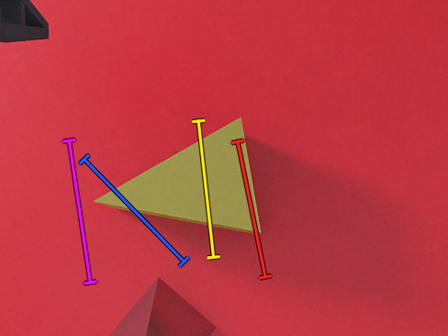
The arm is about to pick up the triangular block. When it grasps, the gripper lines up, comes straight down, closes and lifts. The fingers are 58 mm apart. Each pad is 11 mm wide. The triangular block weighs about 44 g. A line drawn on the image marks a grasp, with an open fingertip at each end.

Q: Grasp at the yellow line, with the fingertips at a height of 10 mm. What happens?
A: It's held firmly, and lifts cleanly.
